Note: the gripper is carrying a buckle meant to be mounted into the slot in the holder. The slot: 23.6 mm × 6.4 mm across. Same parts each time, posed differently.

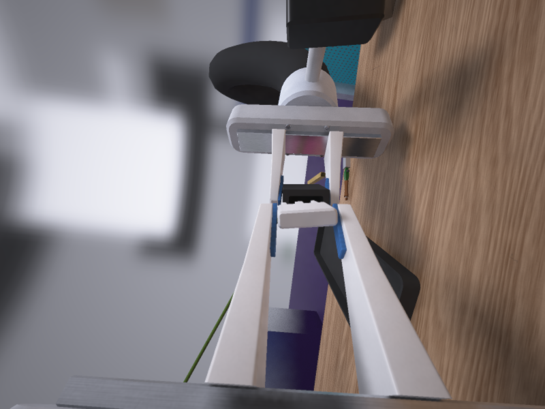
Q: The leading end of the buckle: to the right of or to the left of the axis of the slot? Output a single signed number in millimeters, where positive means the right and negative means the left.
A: -6.1
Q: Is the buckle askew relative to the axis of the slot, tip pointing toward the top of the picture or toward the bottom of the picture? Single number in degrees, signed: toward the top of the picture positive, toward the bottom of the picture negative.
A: -3
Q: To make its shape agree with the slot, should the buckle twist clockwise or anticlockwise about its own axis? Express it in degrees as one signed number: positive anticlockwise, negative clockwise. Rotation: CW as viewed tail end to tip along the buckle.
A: -4
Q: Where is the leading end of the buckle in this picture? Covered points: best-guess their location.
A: [298, 205]

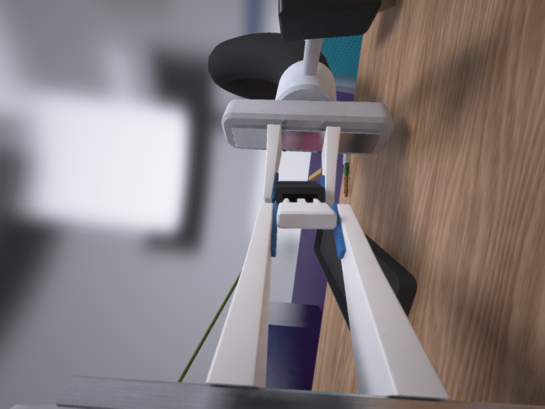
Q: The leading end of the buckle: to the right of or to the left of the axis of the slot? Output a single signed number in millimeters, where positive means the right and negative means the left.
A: 0.0
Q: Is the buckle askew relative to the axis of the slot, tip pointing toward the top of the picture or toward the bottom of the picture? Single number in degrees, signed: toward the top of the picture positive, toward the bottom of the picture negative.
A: 0
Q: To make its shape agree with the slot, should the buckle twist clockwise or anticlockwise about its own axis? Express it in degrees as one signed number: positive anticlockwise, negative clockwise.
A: 0
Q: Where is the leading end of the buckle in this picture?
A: [300, 202]

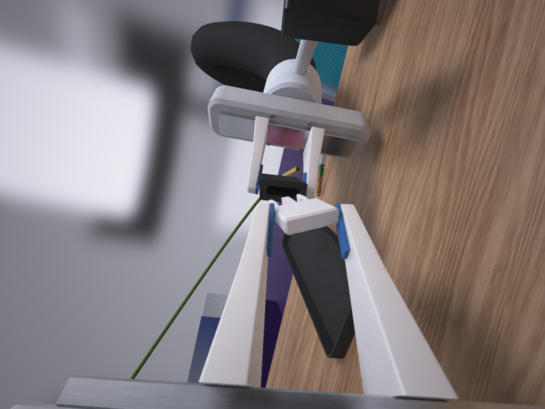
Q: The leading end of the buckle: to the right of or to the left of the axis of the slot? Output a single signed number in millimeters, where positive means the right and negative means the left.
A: -1.2
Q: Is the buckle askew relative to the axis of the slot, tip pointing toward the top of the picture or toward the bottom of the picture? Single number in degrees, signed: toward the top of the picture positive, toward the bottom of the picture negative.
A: +1
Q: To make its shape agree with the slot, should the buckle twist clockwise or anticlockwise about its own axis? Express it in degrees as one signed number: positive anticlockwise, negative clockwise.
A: -15
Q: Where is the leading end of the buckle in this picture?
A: [285, 200]

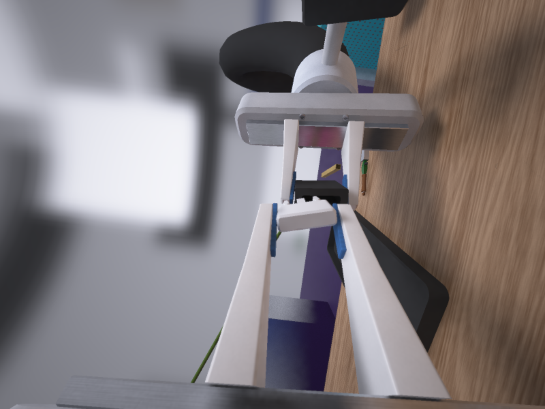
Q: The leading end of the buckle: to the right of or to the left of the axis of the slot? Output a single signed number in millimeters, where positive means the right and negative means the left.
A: -12.4
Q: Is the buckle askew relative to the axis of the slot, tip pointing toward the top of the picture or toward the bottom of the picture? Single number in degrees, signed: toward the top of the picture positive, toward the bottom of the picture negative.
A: -1
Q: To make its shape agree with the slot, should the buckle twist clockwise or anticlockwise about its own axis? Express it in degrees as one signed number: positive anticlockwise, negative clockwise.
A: -9
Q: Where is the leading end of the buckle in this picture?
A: [300, 202]

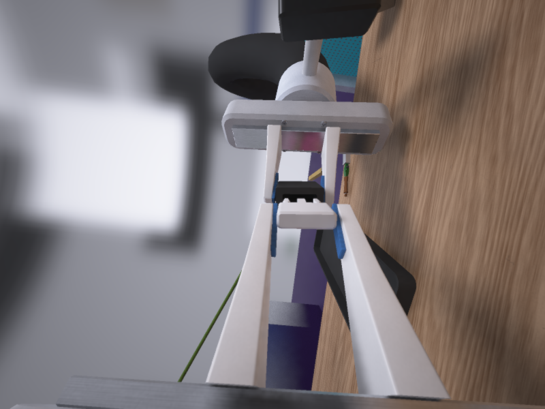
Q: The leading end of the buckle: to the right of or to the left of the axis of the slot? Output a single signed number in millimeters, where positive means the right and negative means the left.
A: 0.0
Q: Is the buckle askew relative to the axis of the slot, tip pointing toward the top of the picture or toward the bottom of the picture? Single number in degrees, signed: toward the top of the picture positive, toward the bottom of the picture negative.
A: 0
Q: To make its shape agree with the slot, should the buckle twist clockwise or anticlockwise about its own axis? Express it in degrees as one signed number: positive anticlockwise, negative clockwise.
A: 0
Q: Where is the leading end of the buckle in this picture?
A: [300, 202]

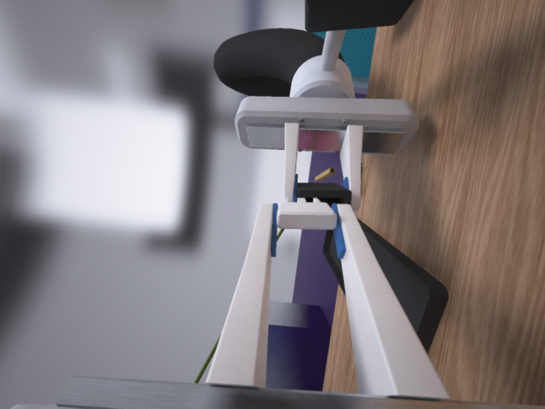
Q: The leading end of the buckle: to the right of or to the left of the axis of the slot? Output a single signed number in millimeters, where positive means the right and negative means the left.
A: -15.0
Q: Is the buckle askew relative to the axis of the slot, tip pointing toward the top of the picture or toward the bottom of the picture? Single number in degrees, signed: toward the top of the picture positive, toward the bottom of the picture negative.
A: +1
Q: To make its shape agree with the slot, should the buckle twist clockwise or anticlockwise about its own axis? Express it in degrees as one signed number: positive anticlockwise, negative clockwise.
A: 0
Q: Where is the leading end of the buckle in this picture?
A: [300, 201]

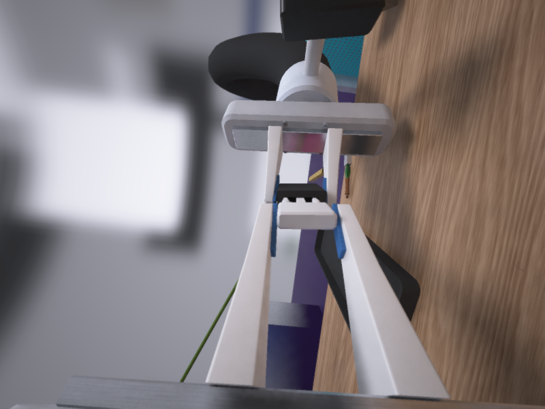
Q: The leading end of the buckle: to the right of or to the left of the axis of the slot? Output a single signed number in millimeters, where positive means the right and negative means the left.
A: -1.5
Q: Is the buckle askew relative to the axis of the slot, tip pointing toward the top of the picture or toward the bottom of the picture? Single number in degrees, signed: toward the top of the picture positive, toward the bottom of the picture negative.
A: +1
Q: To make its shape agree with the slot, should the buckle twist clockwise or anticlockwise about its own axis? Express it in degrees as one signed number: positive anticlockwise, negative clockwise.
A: 0
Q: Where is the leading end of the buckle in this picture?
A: [299, 201]

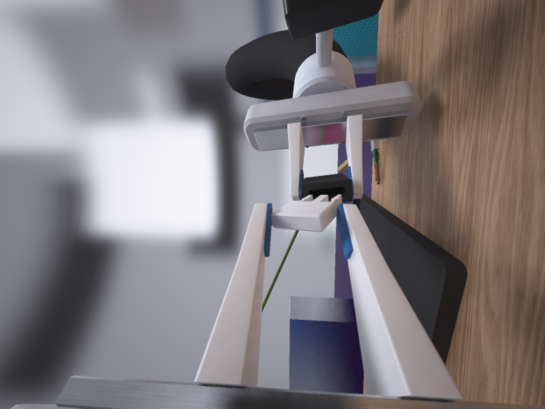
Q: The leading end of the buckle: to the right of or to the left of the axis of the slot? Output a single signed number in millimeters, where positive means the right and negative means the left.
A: -1.9
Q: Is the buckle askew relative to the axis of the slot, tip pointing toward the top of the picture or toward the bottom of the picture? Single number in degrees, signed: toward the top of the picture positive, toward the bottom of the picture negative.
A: +5
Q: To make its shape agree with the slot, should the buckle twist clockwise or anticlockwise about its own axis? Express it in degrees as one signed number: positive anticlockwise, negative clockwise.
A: +1
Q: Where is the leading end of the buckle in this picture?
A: [325, 198]
